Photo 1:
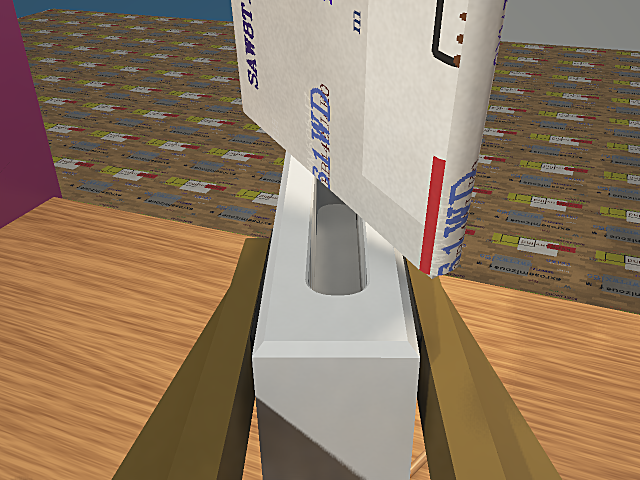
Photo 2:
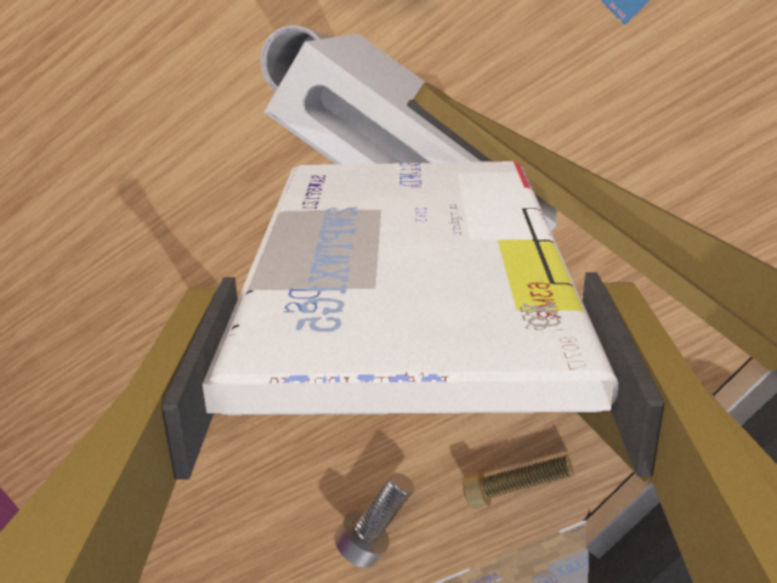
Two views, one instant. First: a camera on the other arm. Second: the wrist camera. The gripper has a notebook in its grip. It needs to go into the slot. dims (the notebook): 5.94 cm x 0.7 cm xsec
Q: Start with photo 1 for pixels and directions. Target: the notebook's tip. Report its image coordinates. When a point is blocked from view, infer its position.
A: (335, 177)

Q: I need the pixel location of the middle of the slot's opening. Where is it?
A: (337, 198)

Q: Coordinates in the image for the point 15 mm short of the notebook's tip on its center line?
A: (336, 103)

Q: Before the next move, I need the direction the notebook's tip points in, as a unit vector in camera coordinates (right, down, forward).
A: [0.01, 0.74, 0.67]

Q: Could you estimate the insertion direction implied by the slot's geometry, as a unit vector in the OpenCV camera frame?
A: [0.01, 0.86, 0.51]

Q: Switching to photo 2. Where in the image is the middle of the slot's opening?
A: (401, 162)

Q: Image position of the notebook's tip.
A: (407, 175)

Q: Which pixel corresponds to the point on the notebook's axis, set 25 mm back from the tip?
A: (408, 209)

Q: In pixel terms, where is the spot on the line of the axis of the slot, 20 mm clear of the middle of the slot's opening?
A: (387, 178)

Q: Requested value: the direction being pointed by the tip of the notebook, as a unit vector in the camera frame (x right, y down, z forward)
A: [0.02, -0.45, 0.89]

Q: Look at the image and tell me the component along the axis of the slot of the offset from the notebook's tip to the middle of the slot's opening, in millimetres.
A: 5.8 mm

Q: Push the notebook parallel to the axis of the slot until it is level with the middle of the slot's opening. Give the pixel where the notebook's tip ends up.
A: (411, 170)

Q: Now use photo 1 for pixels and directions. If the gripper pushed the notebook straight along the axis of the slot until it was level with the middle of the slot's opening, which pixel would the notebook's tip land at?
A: (335, 206)

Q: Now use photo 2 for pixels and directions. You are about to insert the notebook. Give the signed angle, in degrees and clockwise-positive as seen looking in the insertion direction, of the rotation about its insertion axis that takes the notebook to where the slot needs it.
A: +35°

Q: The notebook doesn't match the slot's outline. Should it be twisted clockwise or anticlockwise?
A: clockwise

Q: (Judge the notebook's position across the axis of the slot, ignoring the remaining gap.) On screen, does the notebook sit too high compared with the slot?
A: No

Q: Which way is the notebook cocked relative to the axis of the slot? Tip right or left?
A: left

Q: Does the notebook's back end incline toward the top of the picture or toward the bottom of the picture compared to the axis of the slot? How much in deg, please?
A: down, 6 degrees

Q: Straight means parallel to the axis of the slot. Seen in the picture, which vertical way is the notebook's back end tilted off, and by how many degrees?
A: Down, 6°

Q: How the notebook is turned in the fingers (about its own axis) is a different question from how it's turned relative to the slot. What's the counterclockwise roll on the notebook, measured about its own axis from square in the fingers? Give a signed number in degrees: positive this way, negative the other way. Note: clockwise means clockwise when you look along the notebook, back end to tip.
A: 0
